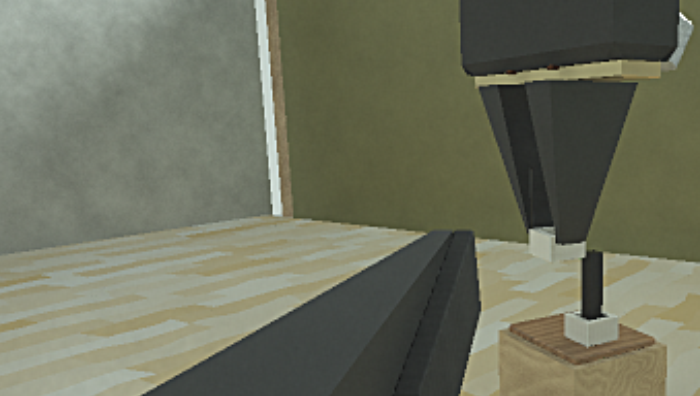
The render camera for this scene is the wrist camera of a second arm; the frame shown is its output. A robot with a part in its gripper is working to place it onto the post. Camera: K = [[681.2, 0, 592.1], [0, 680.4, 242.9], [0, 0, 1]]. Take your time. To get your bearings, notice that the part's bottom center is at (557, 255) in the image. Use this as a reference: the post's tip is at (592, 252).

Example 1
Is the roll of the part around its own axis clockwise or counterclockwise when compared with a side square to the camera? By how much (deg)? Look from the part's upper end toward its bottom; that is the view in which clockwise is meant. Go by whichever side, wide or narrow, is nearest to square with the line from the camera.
Counterclockwise, 32°
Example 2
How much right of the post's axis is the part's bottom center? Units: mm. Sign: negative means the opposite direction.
-15.4
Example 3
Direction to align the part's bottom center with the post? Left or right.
Right
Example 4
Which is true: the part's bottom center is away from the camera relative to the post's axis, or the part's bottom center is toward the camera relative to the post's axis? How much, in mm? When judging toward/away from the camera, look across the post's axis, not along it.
Hard to tell from this view: probably between 24.0 mm toward and 5.0 mm toward. A closer look or another angle would help.
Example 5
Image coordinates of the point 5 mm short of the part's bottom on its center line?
(557, 244)
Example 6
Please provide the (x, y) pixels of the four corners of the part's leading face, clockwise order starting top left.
(529, 253), (563, 248), (585, 257), (550, 262)
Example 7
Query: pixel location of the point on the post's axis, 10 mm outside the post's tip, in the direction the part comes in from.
(592, 230)
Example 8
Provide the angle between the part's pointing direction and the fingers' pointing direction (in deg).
3°
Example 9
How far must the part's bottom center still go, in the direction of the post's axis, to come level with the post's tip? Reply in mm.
0.6 mm
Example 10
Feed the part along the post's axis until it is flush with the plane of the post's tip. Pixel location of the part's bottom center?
(557, 256)
